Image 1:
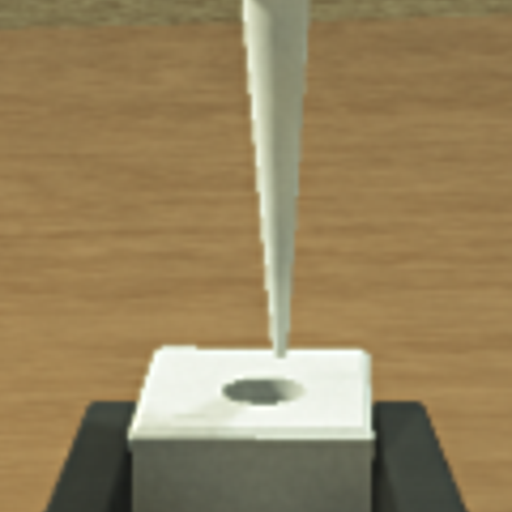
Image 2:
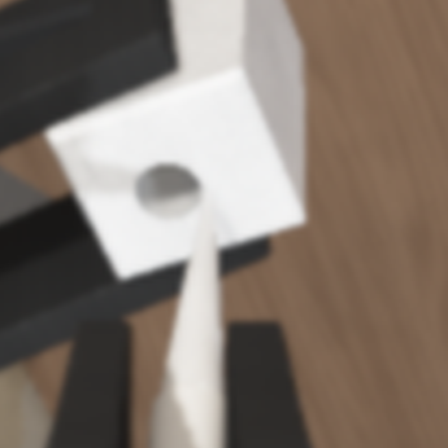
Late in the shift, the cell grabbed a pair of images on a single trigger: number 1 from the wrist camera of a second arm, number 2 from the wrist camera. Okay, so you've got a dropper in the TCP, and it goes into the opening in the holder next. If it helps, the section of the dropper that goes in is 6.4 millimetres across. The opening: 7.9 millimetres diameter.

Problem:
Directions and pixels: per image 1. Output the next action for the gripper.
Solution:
Move the dropper 1.5 mm left and 4.5 mm toward the camera. Then push it straight in.
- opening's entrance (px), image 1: x=264, y=390
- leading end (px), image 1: x=280, y=356
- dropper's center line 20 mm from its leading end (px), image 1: x=277, y=139
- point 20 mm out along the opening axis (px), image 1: x=263, y=169
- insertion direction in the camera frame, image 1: [0.00, 0.91, 0.41]
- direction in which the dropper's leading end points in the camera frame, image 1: [0.02, 0.91, 0.42]
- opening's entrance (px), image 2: x=168, y=191
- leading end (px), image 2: x=209, y=198
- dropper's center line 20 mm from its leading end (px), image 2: x=200, y=305
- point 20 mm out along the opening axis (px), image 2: x=158, y=298
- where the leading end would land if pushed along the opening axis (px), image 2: x=209, y=189
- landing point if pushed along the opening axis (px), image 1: x=280, y=374
